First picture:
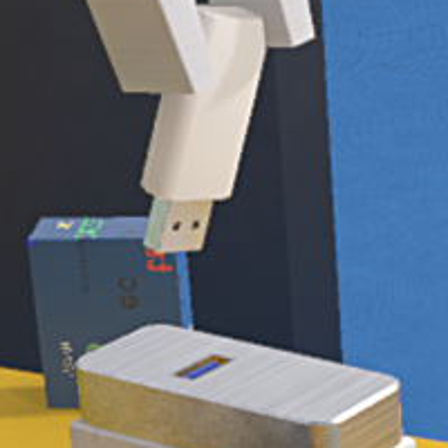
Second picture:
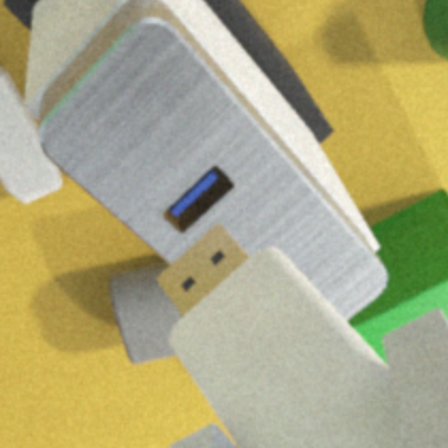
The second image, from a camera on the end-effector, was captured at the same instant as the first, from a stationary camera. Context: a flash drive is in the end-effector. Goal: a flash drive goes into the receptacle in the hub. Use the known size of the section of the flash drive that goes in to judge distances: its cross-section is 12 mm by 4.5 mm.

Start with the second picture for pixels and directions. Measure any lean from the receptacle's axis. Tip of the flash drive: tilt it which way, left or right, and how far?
15.7° to the right

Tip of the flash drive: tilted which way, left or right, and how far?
15.7° to the left

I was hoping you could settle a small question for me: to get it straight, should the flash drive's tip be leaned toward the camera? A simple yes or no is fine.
No

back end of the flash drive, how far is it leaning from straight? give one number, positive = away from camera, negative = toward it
+6.9°

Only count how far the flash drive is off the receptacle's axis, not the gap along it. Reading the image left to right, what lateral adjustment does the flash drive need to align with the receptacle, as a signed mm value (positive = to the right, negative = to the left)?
+2.8 mm

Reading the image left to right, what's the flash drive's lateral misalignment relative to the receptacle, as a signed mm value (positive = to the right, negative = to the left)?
-2.8 mm

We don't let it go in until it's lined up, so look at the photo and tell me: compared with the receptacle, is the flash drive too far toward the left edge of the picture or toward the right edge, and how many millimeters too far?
Toward the left edge, 2.8 mm

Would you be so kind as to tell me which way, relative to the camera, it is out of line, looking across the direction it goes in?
Toward the camera

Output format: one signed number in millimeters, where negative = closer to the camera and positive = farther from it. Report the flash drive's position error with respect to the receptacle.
-4.2

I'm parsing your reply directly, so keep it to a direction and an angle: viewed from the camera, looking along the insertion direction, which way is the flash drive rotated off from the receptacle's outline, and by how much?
clockwise 7.2°

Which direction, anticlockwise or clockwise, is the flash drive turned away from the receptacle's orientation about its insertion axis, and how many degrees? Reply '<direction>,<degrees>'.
clockwise,7.2
